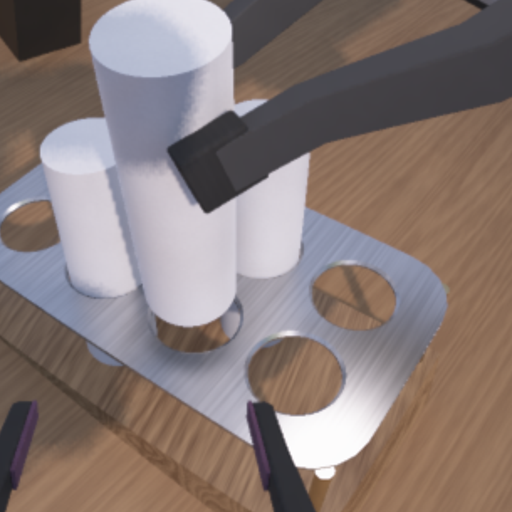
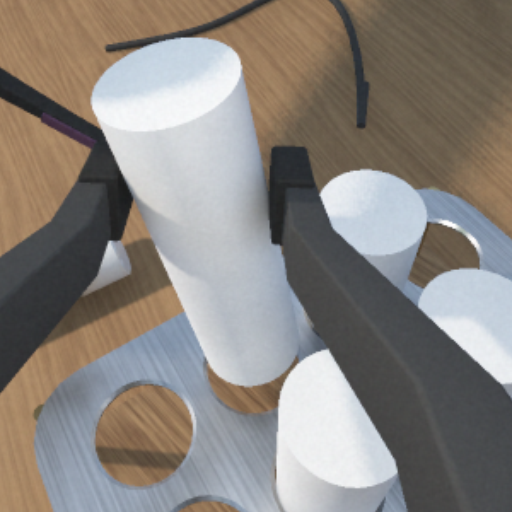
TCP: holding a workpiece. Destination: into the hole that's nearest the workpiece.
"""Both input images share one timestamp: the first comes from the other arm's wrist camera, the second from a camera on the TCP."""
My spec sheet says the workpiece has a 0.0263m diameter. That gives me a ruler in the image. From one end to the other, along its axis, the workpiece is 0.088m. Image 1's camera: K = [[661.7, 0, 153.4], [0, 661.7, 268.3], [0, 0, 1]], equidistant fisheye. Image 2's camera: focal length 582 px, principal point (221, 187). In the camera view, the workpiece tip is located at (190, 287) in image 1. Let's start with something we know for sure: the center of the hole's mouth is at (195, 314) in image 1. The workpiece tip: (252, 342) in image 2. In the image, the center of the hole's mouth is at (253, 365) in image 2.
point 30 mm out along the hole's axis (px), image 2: (250, 316)
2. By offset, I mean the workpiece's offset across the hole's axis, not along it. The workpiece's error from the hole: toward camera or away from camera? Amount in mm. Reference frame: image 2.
Away from camera, 1 mm.
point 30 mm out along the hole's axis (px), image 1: (191, 243)
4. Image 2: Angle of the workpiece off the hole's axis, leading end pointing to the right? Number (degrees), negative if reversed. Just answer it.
8.2
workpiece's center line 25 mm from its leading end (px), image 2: (235, 290)
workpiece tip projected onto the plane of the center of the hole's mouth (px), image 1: (191, 315)
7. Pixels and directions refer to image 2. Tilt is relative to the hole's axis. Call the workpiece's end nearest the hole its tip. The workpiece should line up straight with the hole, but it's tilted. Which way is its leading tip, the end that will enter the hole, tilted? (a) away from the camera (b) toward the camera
b
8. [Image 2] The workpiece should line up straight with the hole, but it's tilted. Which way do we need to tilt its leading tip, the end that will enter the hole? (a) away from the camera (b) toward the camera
a
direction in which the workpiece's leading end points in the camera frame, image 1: [0.11, 0.55, 0.83]
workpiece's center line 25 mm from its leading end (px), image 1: (184, 235)
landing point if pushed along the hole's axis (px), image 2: (253, 361)
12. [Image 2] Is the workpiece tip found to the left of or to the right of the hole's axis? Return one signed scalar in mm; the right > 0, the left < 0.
0
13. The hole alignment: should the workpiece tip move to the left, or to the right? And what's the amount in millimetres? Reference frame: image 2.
0 mm
